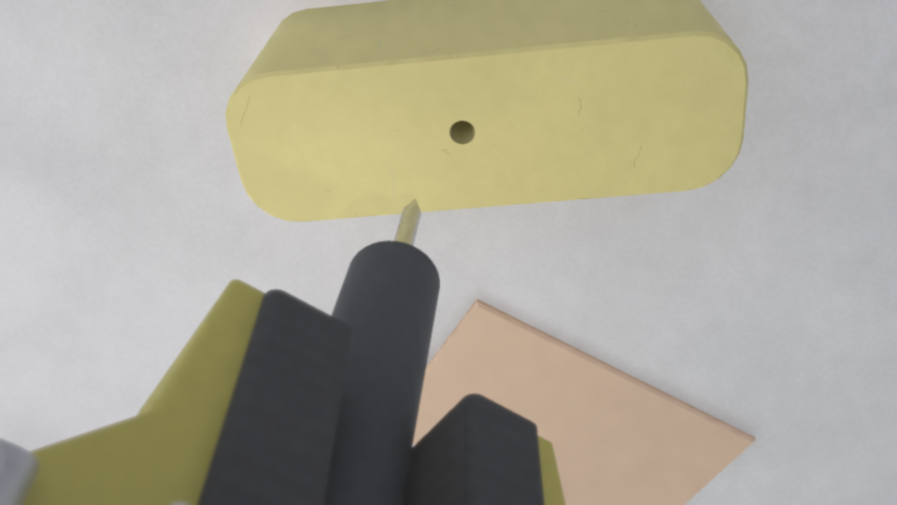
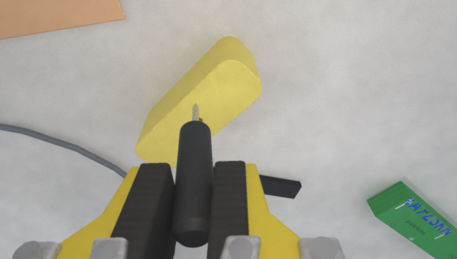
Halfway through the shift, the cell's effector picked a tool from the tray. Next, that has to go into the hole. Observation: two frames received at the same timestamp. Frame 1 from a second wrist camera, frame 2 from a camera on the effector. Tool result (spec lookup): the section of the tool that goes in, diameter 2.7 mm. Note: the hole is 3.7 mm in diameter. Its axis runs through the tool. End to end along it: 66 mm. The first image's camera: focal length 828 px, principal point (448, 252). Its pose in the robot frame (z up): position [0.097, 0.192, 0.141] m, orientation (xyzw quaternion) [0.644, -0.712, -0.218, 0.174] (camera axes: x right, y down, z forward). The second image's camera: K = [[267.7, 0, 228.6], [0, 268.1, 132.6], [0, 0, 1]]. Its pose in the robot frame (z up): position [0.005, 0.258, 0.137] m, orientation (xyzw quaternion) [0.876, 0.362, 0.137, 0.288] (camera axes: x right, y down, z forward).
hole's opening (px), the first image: (462, 132)
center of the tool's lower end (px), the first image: (415, 199)
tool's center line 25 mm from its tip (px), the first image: (390, 293)
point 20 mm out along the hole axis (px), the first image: (459, 199)
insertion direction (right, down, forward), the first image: [0.03, -0.54, 0.84]
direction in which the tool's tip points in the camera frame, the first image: [0.09, -0.51, 0.86]
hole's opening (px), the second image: (199, 120)
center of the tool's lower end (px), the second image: (195, 103)
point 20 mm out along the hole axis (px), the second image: (196, 147)
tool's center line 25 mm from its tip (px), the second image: (195, 137)
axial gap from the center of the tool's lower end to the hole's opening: 3 mm
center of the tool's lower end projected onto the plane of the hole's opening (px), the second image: (196, 99)
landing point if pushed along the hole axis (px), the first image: (416, 189)
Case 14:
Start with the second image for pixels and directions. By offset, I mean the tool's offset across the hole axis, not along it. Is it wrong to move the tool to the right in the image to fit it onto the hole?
No
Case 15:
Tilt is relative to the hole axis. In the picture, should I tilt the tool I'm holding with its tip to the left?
No
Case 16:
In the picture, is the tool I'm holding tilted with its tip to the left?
Yes
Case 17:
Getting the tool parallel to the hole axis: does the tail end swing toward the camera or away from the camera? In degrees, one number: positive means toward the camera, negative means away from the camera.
-1.0
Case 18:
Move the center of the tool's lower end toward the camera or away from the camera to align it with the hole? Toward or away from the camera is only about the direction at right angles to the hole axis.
away
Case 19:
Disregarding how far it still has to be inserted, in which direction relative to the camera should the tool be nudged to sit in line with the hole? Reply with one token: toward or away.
away
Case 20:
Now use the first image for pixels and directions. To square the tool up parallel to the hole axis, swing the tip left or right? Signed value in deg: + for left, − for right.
+3.2
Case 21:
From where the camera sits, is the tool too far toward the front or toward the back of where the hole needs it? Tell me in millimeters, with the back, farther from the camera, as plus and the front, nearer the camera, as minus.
+10 mm
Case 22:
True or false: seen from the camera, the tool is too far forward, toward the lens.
False
